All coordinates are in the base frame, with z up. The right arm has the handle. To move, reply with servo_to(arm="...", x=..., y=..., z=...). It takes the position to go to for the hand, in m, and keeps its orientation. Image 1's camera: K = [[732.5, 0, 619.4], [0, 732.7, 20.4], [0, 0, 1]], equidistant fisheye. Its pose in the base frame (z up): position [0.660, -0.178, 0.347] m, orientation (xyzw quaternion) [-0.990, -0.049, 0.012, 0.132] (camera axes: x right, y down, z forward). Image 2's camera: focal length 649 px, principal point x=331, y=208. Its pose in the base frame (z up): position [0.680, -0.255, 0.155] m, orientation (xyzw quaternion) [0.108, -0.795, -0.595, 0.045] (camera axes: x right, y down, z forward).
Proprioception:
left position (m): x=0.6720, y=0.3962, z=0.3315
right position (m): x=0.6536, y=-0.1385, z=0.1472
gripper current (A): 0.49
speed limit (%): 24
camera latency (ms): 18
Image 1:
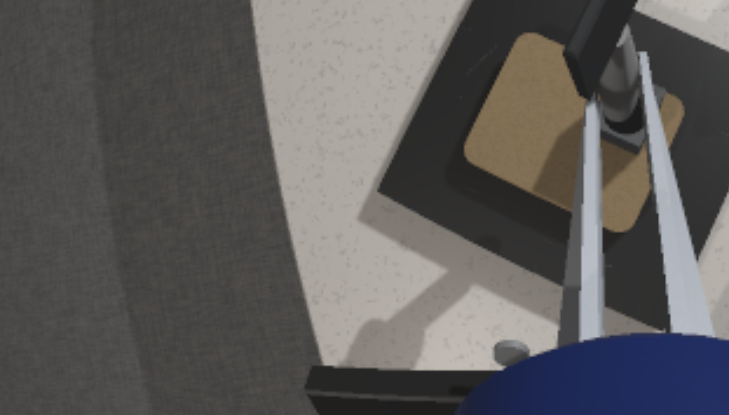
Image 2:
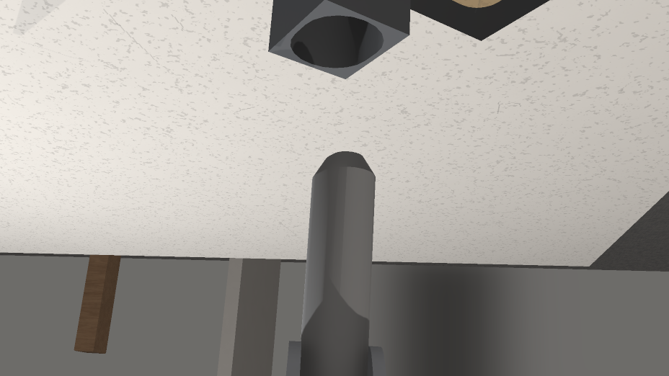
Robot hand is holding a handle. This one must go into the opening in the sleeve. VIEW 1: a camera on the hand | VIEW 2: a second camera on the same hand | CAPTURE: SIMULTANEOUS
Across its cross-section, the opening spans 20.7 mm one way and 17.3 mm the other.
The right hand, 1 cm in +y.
servo_to(arm="right", x=0.6536, y=-0.1285, z=0.1472)
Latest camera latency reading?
18 ms
